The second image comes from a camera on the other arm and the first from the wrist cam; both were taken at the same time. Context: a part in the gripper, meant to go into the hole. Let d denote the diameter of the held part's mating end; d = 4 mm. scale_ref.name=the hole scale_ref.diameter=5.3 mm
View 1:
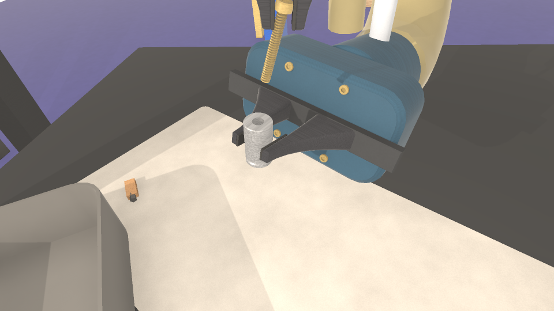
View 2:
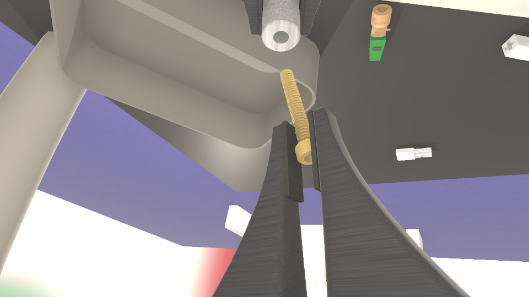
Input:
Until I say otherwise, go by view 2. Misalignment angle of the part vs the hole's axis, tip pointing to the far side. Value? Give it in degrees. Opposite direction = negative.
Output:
8

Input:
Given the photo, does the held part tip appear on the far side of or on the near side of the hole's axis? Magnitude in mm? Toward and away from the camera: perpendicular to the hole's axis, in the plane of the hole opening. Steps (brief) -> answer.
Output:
View 2: tip at (286, 73), hole at (280, 37)
View 1: tip at (265, 80), hole at (258, 121)
Let g be the gap along the axis, d the offset away from view 2's camera, and s the offset to the right in view 2
s ≈ 1.6 mm
In view 2 it looks 10.2 mm out along the axis: 0.65 g + 0.76 d - 0.01 s = 10.2
In view 1 it looks 16.2 mm out along the axis: 0.76 g - 0.5 d - 0.4 s = 16.2
Solving: g = 19.8 mm, d = -3.5 mm
=> 3.5 mm to the near side
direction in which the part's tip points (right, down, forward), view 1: [-0.24, 0.68, 0.69]
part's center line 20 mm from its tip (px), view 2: (300, 122)
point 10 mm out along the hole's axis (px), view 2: (280, 58)
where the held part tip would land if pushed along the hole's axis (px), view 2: (285, 28)
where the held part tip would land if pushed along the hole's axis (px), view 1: (265, 118)
